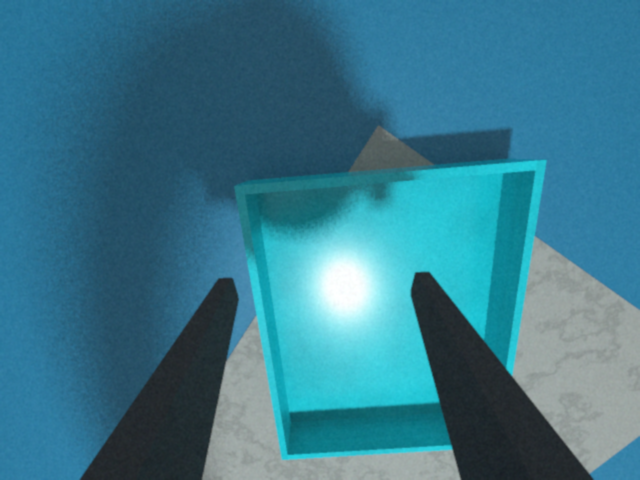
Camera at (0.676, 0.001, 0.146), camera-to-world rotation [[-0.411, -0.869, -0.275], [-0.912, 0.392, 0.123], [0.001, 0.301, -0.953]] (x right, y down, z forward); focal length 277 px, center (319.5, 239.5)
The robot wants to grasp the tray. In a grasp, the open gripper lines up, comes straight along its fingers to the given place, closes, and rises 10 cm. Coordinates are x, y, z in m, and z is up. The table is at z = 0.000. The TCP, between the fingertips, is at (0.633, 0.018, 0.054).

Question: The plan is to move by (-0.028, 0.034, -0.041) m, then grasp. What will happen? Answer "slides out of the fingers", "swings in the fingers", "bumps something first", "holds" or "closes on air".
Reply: holds
